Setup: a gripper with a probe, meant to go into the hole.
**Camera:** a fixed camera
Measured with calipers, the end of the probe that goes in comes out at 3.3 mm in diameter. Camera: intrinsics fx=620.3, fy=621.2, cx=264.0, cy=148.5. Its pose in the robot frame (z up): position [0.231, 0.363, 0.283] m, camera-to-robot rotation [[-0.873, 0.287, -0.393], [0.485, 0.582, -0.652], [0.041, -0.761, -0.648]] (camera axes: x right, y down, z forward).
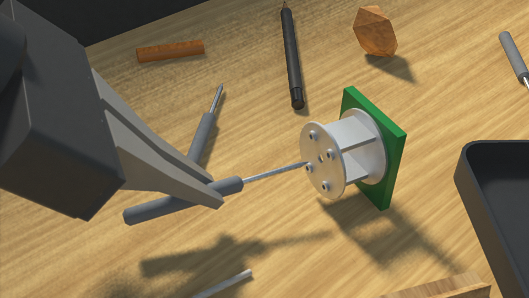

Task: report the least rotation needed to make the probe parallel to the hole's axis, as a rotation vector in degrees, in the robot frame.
[0, -5, 8]
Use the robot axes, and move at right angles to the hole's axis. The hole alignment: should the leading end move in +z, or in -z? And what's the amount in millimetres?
+z, 3.3 mm
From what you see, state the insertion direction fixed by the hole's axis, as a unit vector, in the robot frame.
[-1.00, 0.00, 0.00]
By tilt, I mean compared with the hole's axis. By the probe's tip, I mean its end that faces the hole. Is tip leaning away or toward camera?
toward
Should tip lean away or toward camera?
away
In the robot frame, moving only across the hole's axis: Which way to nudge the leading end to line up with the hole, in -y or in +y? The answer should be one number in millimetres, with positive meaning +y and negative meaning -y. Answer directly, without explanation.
+3.2
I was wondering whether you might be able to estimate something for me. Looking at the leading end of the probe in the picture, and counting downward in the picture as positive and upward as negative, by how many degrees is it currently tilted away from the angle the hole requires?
+2°
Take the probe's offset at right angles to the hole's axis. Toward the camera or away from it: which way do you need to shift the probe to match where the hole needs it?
Toward
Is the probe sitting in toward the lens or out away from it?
out
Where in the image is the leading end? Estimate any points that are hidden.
(308, 161)
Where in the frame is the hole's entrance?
(320, 158)
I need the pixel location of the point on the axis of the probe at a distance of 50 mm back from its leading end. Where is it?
(220, 188)
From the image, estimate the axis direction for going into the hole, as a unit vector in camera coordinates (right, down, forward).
[0.87, -0.29, 0.39]
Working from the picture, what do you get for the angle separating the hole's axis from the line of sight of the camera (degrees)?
62°
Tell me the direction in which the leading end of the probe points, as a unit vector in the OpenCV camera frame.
[0.93, -0.27, 0.24]
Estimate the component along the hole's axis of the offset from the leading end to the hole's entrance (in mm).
5.0 mm
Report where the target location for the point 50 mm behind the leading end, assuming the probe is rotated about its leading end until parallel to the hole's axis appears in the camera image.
(225, 191)
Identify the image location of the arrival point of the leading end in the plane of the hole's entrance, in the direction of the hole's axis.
(316, 159)
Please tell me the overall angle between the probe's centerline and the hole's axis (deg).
9°
